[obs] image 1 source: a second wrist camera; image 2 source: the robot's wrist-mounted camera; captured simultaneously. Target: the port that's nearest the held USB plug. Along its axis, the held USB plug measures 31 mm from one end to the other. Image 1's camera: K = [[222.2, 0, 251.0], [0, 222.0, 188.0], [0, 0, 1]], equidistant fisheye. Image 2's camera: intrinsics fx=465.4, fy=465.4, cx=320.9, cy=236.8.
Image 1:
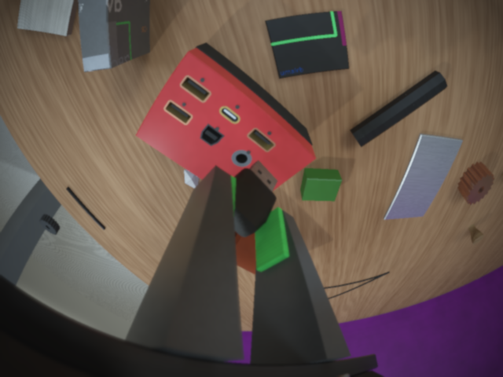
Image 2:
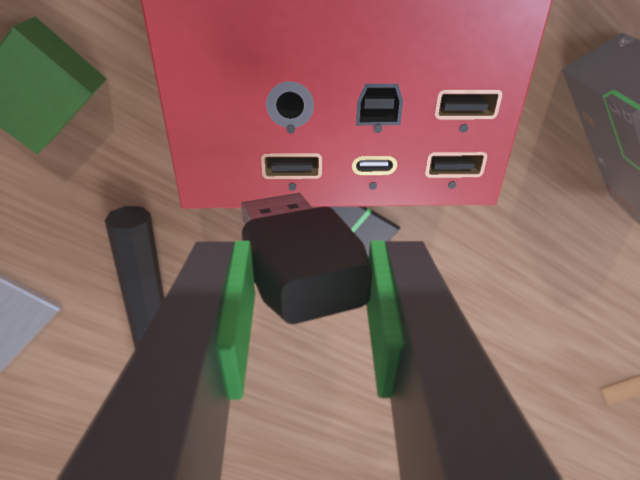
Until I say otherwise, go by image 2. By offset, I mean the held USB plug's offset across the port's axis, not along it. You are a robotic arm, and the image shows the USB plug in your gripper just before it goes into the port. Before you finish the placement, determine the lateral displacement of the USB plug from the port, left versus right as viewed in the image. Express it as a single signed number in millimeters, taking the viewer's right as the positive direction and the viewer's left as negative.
-3.8 mm
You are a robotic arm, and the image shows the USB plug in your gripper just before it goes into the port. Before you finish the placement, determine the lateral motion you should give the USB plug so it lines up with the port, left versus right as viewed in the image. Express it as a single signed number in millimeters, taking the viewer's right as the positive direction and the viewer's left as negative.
+3.8 mm
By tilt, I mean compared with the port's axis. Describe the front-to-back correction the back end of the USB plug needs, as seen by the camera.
Leaning away from the camera
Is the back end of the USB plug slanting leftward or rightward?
It slants rightward.
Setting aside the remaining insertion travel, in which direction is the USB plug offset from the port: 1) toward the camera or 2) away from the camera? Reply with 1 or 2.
1
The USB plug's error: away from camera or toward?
Toward the camera.
